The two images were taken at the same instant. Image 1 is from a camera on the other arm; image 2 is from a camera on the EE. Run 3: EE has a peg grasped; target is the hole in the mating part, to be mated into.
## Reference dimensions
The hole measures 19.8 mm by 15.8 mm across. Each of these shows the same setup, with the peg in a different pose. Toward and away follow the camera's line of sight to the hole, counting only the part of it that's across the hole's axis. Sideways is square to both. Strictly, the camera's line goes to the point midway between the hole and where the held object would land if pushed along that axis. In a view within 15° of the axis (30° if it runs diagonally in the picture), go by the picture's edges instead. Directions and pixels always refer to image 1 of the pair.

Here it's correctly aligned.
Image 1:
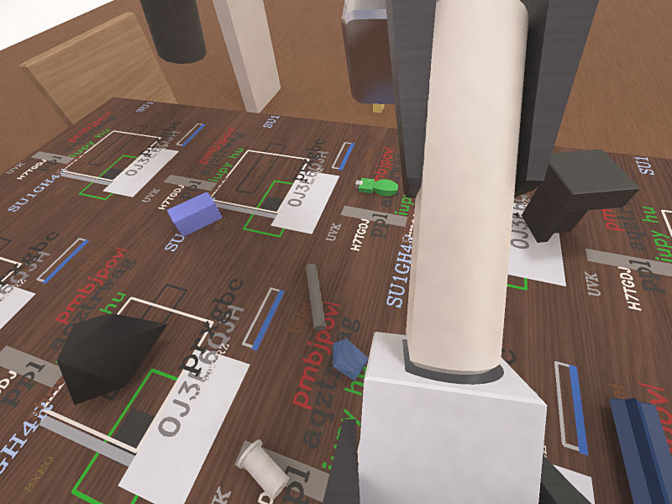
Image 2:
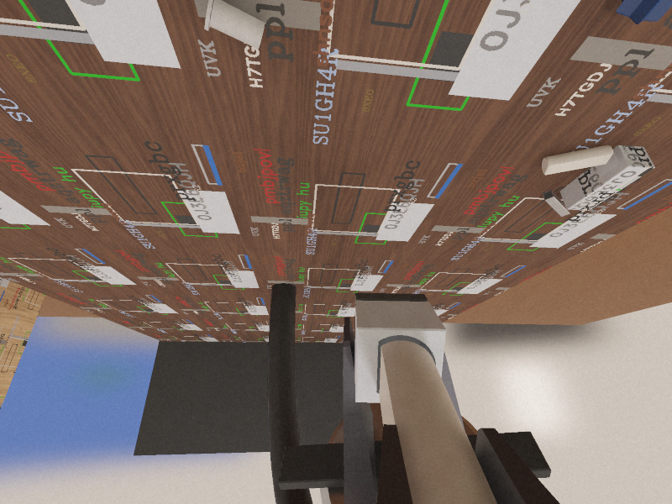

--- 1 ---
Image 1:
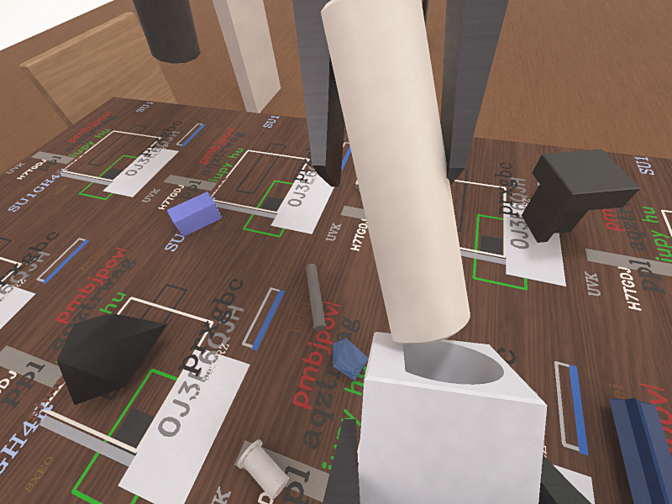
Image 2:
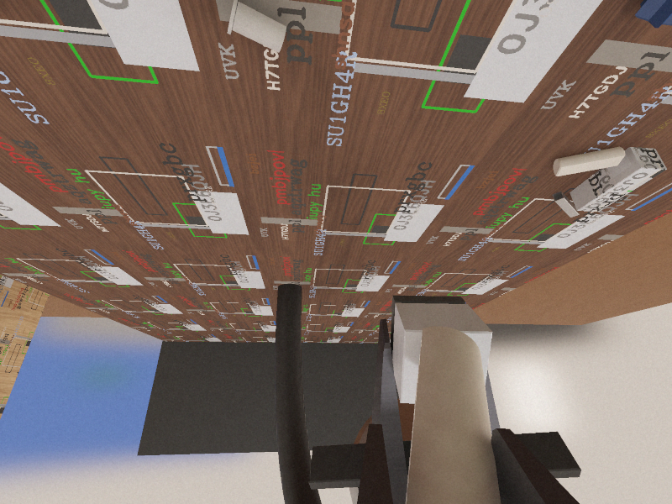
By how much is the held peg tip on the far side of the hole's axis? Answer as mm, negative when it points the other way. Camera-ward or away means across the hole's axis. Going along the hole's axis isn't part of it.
7.4
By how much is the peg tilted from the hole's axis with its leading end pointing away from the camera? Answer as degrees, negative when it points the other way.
15.6
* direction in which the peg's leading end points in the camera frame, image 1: [0.23, 0.95, 0.21]

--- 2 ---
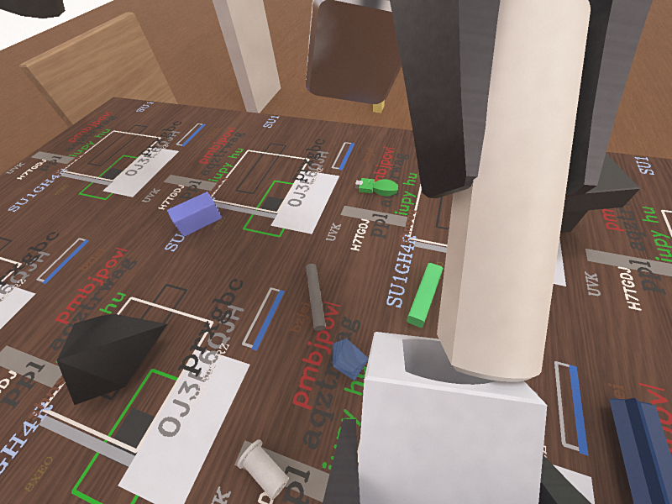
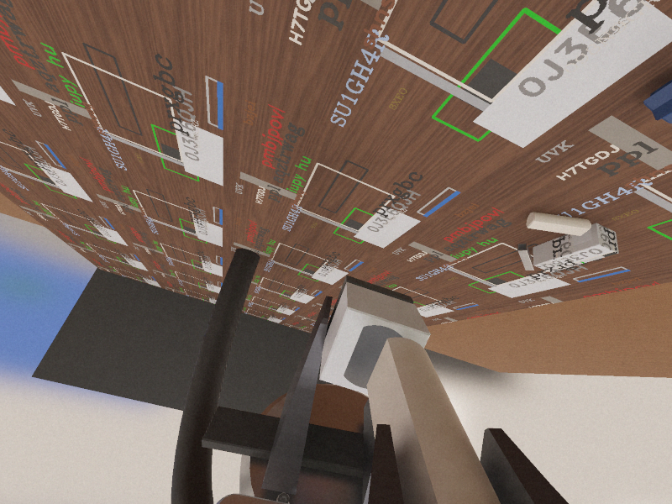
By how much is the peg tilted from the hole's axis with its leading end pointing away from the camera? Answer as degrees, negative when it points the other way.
0.3
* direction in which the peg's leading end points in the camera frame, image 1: [-0.10, 0.99, 0.05]

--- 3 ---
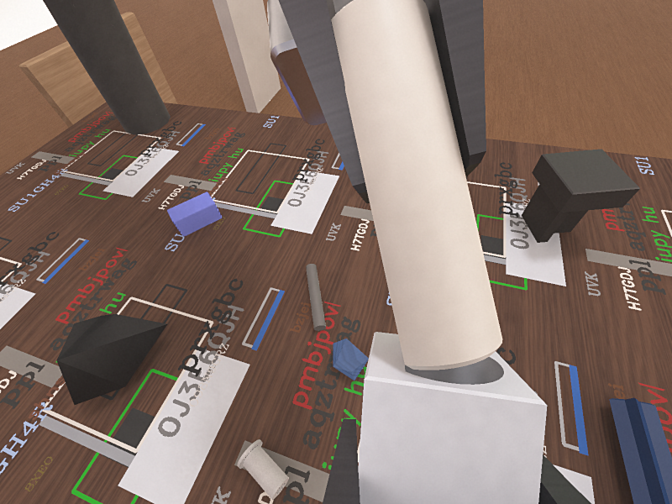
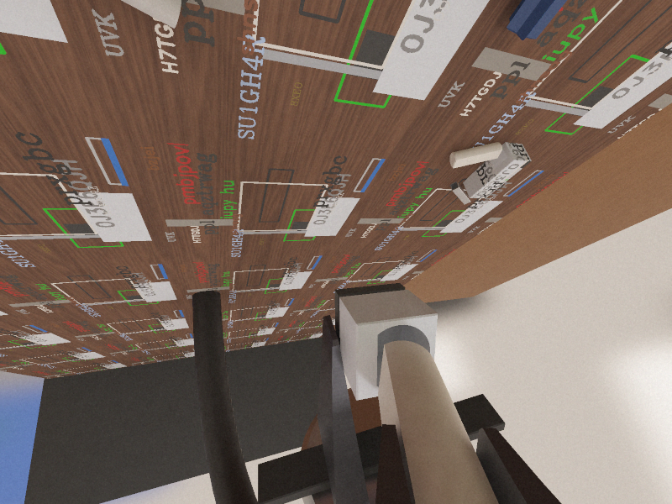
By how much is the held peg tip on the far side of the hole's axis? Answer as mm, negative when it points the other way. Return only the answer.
-2.2
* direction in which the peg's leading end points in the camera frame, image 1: [0.21, 0.98, -0.03]
